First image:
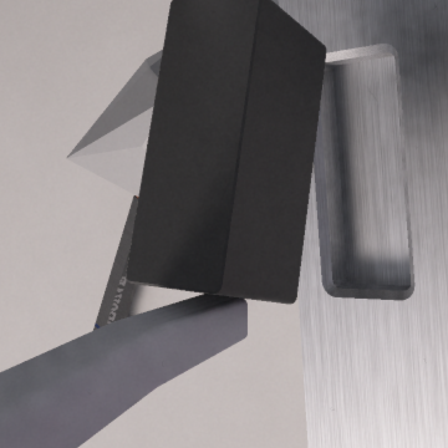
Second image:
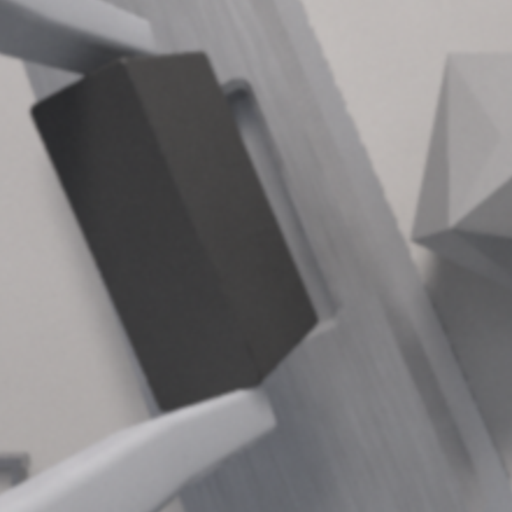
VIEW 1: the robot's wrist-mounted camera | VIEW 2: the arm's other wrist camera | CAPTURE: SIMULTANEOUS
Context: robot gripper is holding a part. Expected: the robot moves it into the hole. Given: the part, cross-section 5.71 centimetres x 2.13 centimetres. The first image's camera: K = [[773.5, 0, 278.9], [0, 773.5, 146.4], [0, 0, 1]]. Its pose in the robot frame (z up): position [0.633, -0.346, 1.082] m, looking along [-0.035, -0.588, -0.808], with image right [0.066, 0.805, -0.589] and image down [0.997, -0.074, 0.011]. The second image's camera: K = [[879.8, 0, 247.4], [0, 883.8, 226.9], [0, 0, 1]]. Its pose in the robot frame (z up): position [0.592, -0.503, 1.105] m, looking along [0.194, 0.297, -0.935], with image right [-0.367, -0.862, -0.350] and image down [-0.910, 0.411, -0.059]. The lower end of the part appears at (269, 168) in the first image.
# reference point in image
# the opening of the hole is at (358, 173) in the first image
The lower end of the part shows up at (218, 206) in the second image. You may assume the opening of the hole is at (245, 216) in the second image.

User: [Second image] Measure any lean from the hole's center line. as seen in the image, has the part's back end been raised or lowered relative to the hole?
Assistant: it's been lowered.
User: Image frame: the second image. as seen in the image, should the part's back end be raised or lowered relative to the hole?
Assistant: it should be raised.
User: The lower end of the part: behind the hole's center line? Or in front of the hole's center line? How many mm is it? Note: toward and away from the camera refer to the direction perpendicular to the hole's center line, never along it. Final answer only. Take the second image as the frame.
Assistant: in front, 5.5 mm
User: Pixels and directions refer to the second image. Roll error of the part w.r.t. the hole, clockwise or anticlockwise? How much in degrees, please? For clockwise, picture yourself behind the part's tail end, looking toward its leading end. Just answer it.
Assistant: clockwise, 4 deg
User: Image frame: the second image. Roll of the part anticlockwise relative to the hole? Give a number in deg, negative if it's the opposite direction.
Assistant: -4
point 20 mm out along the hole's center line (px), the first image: (314, 176)
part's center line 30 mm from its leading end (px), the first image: (194, 135)
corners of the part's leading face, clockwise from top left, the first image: (246, 50), (326, 46), (295, 303), (212, 292)
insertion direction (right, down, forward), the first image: [0.59, -0.01, 0.81]
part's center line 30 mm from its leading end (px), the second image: (143, 242)
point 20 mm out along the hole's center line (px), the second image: (212, 209)
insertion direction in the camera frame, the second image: [0.35, 0.06, 0.93]
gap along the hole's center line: 30.0 mm
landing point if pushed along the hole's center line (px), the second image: (268, 217)
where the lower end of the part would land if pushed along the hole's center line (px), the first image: (340, 164)
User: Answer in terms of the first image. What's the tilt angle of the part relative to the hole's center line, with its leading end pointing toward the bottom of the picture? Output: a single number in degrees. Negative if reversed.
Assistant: +14
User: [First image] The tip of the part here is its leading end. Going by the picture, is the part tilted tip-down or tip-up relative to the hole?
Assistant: tip-down
